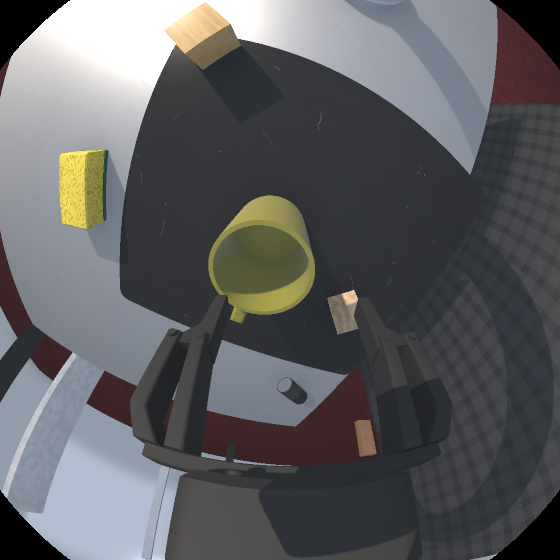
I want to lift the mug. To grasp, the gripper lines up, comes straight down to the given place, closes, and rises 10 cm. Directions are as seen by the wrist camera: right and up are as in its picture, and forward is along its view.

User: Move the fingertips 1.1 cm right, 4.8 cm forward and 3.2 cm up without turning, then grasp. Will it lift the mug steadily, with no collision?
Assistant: Yes.
